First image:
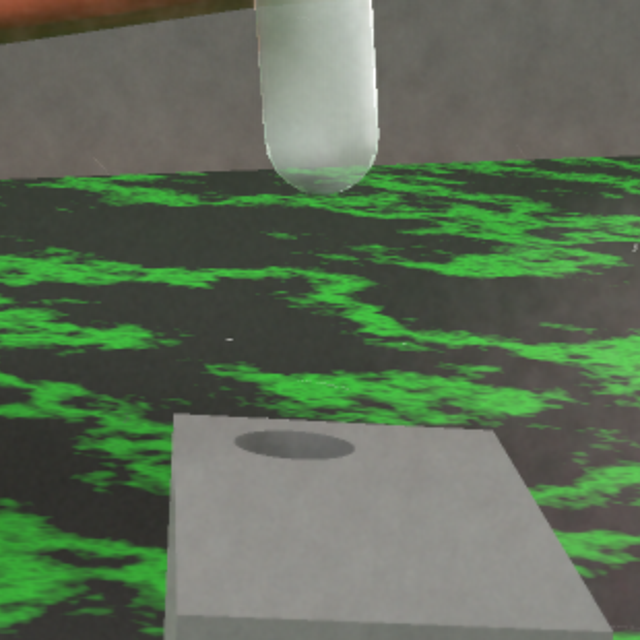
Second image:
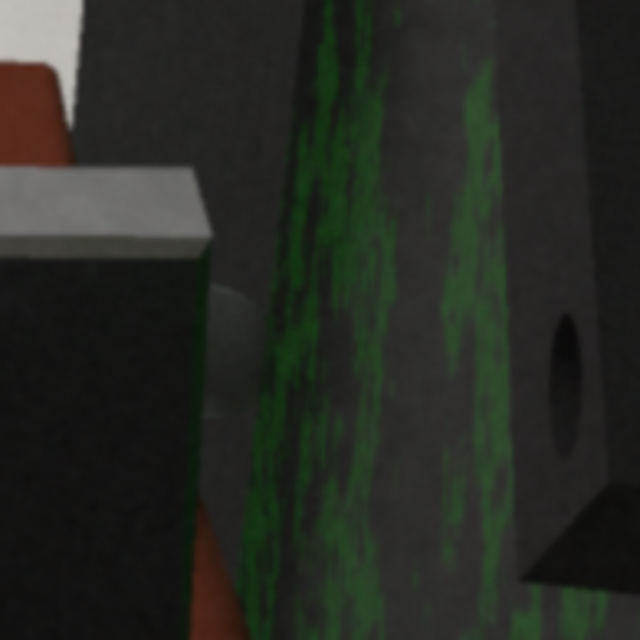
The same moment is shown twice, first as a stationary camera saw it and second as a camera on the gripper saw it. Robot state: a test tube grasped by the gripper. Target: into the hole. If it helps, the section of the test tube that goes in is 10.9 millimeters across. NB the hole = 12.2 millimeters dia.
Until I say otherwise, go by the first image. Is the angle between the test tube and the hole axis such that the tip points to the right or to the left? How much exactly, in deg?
7 degrees right
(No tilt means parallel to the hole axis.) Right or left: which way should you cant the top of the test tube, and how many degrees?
Right, 7 degrees
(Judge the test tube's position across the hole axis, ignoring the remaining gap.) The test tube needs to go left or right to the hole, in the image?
Left
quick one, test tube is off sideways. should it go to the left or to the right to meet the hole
to the left
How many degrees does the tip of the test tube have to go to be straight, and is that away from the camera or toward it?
6°, toward the camera
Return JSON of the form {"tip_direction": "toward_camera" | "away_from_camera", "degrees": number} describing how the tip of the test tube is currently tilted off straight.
{"tip_direction": "away_from_camera", "degrees": 6}
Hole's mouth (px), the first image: (294, 444)
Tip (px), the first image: (325, 192)
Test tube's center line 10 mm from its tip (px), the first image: (318, 88)
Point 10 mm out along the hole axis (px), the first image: (300, 345)
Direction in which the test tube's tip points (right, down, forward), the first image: [0.04, 0.91, 0.40]
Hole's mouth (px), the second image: (564, 385)
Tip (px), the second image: (273, 367)
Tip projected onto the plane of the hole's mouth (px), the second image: (561, 400)
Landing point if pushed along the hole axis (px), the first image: (309, 443)
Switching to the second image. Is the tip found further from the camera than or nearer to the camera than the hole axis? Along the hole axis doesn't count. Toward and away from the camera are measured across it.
Further
